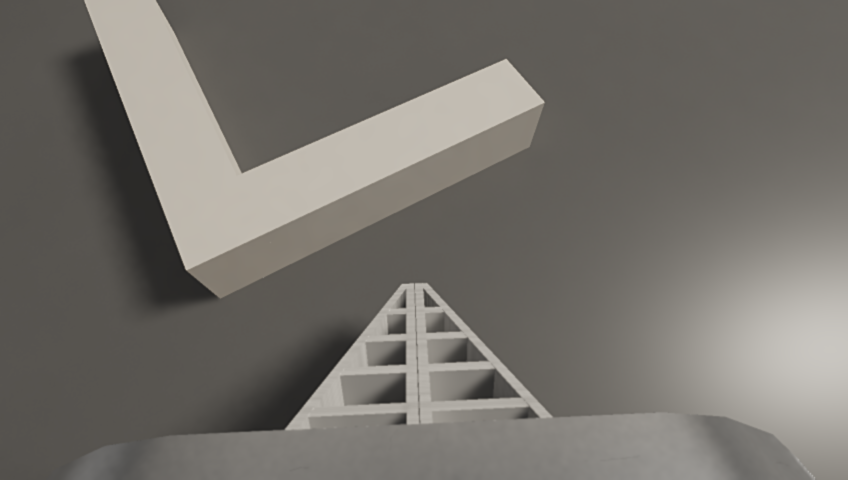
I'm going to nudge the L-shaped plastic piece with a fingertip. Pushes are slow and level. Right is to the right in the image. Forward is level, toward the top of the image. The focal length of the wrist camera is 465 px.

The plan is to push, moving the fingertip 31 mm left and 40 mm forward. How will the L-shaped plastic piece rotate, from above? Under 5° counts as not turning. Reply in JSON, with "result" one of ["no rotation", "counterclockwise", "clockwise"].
{"result": "no rotation"}
